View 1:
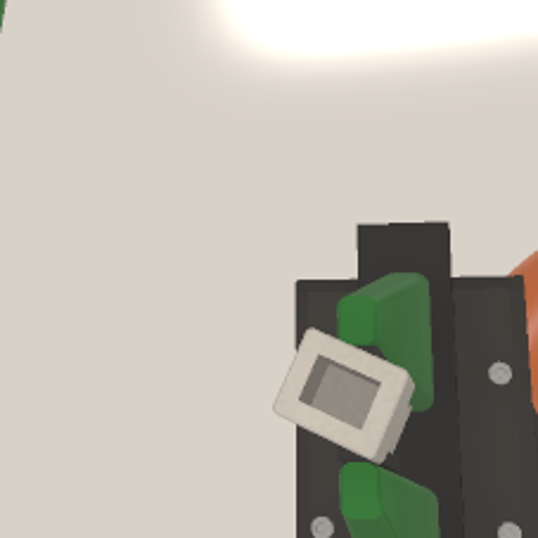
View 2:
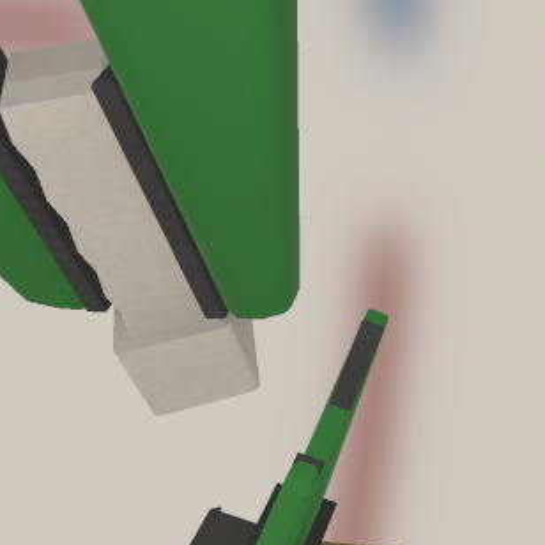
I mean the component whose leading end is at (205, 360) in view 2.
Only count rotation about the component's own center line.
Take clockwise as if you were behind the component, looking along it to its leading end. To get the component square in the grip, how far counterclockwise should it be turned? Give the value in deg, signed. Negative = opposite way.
-25
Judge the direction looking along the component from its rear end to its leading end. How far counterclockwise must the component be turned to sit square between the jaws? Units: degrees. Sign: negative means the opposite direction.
-25
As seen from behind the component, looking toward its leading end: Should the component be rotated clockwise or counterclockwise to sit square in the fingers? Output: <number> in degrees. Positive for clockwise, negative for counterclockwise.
25
